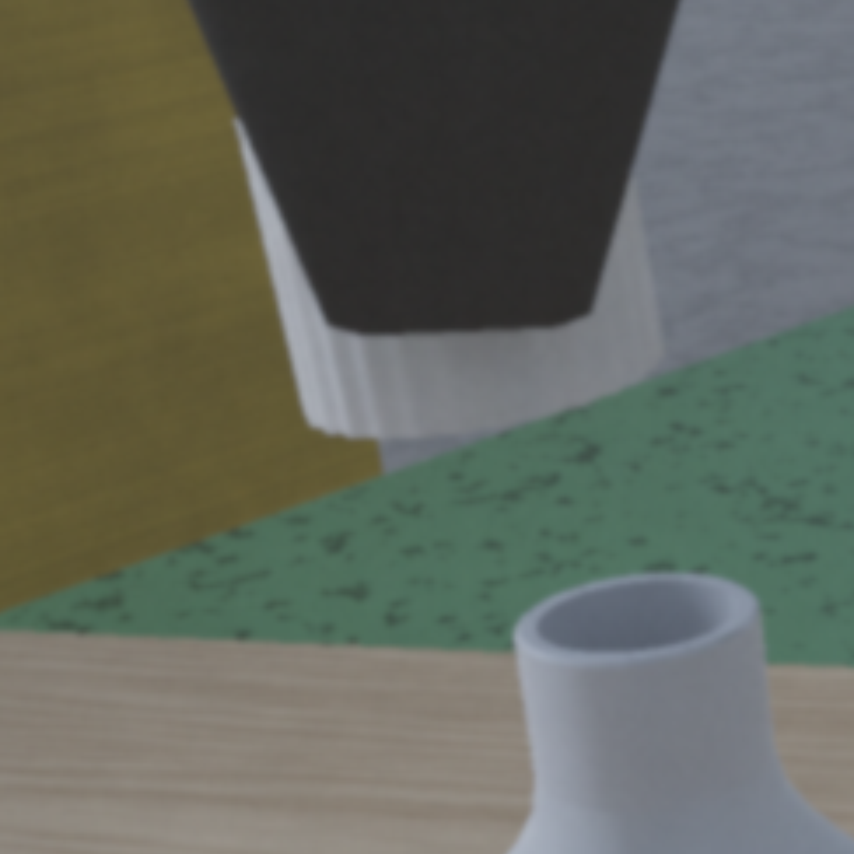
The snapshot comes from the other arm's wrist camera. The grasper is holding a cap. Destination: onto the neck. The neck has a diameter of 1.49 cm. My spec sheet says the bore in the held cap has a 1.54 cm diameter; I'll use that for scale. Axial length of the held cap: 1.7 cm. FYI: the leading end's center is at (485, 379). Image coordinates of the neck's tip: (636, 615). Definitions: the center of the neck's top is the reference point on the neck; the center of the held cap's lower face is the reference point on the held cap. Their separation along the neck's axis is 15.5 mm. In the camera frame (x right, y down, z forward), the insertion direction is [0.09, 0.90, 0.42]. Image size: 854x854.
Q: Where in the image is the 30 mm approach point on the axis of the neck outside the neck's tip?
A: (571, 107)
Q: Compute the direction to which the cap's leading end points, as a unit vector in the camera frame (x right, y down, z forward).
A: [0.14, 0.90, 0.42]
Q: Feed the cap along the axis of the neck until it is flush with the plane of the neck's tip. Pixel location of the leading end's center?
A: (523, 631)
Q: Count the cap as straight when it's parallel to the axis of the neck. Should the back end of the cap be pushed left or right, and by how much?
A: Right, 3°
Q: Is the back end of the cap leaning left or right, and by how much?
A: Left, 3°
